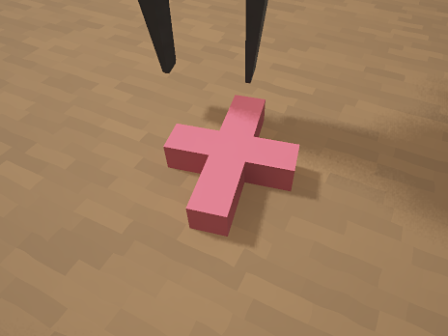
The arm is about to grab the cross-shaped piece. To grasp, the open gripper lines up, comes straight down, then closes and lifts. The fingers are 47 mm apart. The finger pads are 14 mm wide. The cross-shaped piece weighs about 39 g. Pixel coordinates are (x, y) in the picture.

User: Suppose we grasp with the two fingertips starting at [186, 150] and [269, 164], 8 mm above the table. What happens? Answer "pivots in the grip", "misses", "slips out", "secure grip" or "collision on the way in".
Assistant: collision on the way in
